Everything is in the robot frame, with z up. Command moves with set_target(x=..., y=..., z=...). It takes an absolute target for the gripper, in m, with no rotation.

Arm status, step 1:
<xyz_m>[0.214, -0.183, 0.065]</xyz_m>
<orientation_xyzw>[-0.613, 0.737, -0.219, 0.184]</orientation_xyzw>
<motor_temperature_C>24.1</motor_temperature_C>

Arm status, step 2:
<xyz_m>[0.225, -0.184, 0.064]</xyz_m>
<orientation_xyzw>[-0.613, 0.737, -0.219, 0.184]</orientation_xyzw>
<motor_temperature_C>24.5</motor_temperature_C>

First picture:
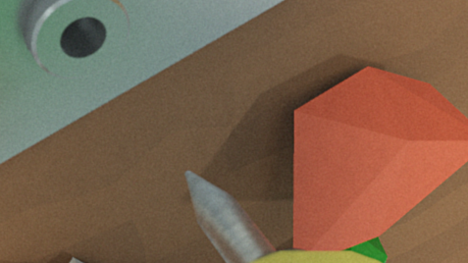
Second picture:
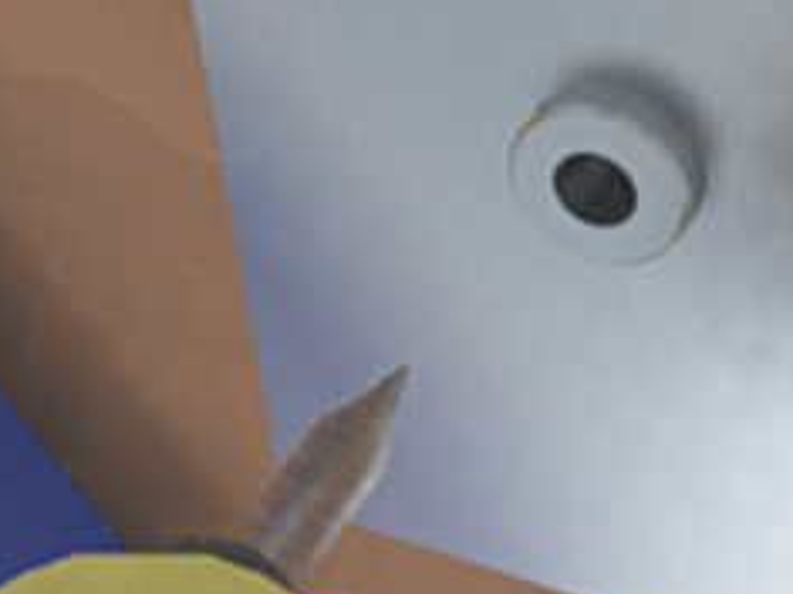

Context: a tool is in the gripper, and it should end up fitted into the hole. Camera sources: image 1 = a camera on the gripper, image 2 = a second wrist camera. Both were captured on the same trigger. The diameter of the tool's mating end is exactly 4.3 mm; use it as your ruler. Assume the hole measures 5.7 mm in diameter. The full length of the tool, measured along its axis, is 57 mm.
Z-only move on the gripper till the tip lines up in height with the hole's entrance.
set_target(x=0.225, y=-0.184, z=0.041)

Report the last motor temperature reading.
24.5 C

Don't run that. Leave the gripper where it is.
set_target(x=0.225, y=-0.184, z=0.064)

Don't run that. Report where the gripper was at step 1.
[0.214, -0.183, 0.065]
